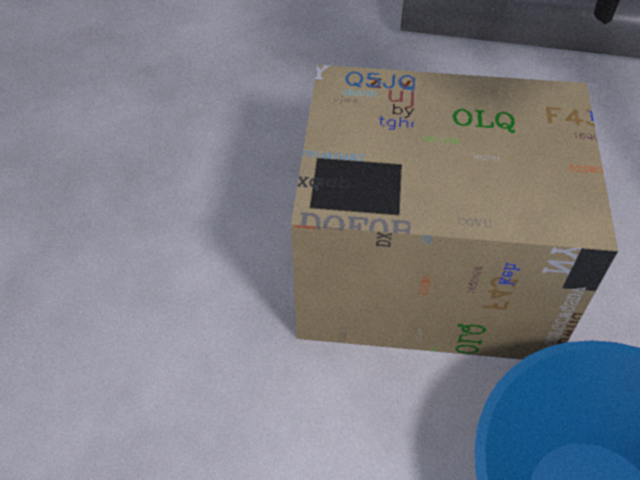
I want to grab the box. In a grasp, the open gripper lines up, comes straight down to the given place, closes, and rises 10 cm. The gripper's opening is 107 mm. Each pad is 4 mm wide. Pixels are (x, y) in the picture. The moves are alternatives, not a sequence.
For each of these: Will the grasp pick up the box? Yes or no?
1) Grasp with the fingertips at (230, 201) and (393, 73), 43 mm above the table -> No
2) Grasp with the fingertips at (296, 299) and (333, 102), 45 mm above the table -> Yes
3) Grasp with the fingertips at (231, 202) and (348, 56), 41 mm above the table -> No
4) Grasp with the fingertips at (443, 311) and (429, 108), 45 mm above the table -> Yes
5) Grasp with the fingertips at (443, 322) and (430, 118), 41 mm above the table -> Yes
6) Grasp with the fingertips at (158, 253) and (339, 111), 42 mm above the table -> No
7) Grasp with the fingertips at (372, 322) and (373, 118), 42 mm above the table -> Yes
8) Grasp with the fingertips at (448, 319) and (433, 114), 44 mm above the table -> Yes
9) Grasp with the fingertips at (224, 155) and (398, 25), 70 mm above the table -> No
